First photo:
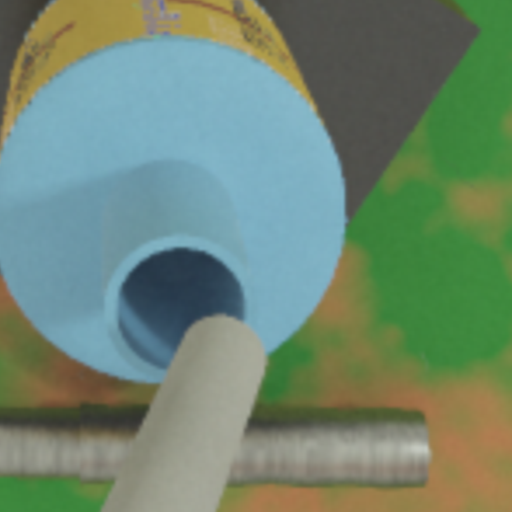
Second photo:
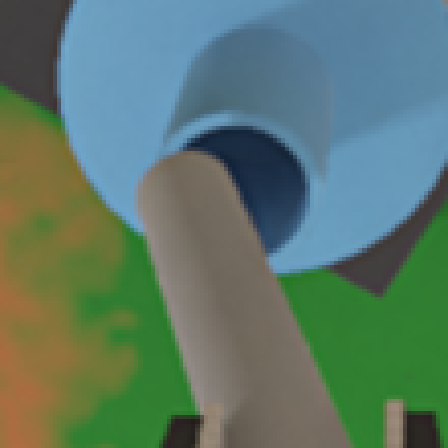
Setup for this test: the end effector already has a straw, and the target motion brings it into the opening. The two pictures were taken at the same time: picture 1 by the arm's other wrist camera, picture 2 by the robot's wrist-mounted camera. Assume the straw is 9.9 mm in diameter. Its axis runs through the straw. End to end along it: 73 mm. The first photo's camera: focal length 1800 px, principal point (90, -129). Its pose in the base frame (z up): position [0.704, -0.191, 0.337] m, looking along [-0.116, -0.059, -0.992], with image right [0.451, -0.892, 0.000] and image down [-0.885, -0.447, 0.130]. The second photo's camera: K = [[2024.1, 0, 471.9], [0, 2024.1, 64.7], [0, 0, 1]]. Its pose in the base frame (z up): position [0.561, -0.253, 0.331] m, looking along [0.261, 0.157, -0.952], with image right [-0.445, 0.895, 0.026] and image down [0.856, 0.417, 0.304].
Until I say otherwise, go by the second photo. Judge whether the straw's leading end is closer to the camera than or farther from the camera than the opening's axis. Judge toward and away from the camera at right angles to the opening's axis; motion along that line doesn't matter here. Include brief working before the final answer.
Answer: The second photo: tip at (185, 197), opening at (236, 194)
The first photo: tip at (222, 357), opening at (181, 309)
Let g be the gap along the axis, d the offset away from the second photo's camera, and s the offset to the right in the second photo
s ≈ -5.0 mm
In the second photo it looks 1.4 mm out along the axis: 0.37 g + 0.93 d + 0.03 s = 1.4
In the first photo it looks 5.8 mm out along the axis: 0.36 g - 0.85 d - 0.38 s = 5.8
Solving: g = 7.6 mm, d = -1.4 mm
So: closer
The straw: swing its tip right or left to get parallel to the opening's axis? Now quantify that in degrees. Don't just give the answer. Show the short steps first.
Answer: Tip at (185, 197)
50 mm back along its center line: (268, 416)
If it were straight, that would be at (113, 436)
The difference has a component of 144.4 px right
At about 13.05 px/mm, that's 144.4 / 13.05 = 11.1 mm
Its tail end leans asin(11.1 / 50) = 13° that way, so its tip points left
So: right, 13°
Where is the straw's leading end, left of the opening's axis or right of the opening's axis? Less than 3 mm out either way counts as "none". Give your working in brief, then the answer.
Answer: Tip at (185, 197), opening at (236, 194)
Gap along the axis ≈ 7.5 mm
Pushed straight in, it lands at (192, 170)
Its miss has a component of 48.2 px left
Scale that way ≈ 9.69 px/mm
Offset = 48.2 / 9.69 = 5.0 mm
So: left
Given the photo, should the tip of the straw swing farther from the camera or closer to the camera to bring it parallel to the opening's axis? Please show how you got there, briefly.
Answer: Tip at (185, 197)
50 mm back along its center line: (268, 416)
If it were straight, that would be at (113, 436)
The difference has a component of 46.9 px closer to the camera
At about 11.68 px/mm, that's 46.9 / 11.68 = 4.0 mm
Its tail end leans asin(4.0 / 50) = 5° that way, so its tip points farther from the camera
So: closer
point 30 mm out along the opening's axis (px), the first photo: (195, 420)
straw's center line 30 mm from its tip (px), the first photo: (172, 480)
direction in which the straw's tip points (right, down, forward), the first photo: [0.23, -0.14, 0.96]
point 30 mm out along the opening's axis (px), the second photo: (208, 316)
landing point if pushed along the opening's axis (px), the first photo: (218, 332)
